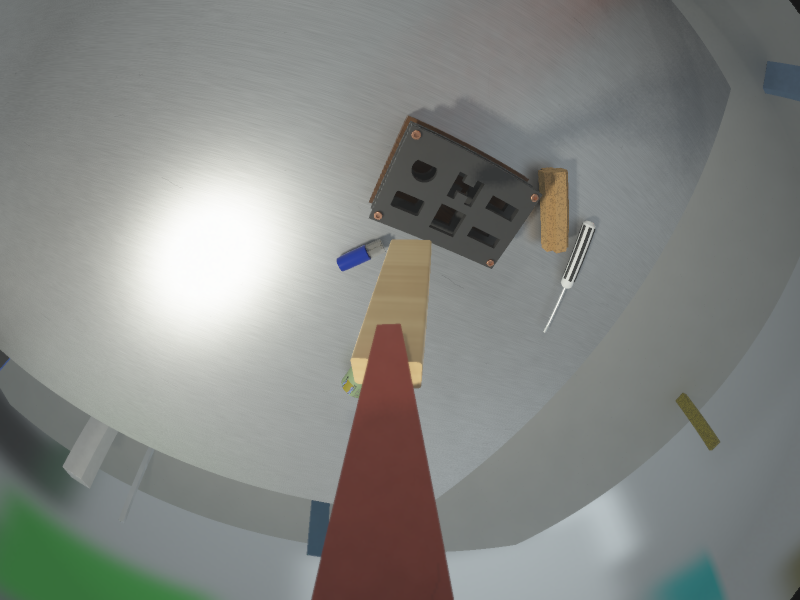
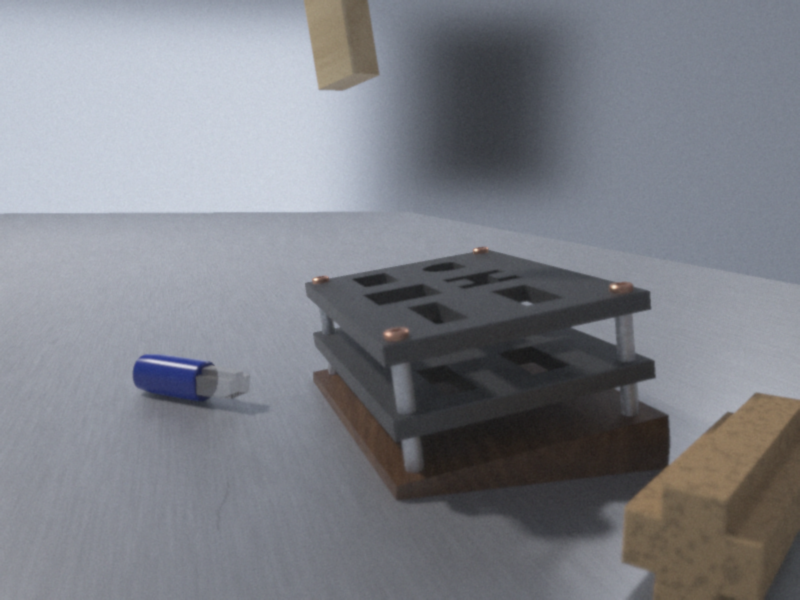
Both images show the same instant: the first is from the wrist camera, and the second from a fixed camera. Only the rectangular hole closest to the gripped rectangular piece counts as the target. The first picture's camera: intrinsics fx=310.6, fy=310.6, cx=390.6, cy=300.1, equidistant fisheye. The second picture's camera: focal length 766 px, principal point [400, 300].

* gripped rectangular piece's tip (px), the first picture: [411, 249]
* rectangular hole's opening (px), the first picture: [407, 203]
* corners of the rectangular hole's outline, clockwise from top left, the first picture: [397, 189], [425, 201], [417, 216], [389, 205]
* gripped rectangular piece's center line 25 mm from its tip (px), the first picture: [406, 272]
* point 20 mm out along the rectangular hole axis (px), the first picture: [408, 214]
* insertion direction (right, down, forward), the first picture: [0.01, -0.63, 0.77]
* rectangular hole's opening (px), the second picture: [375, 279]
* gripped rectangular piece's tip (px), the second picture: [348, 82]
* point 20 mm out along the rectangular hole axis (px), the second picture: [367, 226]
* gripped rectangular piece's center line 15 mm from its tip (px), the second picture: [341, 39]
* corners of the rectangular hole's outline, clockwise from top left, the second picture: [350, 278], [384, 272], [401, 280], [365, 287]
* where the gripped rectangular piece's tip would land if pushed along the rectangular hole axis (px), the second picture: [376, 279]
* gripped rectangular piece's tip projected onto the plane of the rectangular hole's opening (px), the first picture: [406, 202]
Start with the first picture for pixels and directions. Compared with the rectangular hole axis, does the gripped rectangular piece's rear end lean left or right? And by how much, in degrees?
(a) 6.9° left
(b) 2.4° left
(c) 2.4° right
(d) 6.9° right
a
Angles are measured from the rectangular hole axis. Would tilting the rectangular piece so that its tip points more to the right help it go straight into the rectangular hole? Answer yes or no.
no
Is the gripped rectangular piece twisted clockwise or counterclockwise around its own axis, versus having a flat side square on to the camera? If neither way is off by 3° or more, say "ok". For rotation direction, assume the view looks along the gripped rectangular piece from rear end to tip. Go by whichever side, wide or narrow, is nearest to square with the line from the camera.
counterclockwise
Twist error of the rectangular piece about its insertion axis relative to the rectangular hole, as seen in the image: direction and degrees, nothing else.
counterclockwise 26.4°
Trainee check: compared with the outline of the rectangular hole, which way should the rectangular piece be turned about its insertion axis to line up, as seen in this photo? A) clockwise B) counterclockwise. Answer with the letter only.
A
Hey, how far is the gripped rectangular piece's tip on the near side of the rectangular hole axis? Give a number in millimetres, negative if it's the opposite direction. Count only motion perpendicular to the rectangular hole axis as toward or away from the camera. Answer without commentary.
1.2
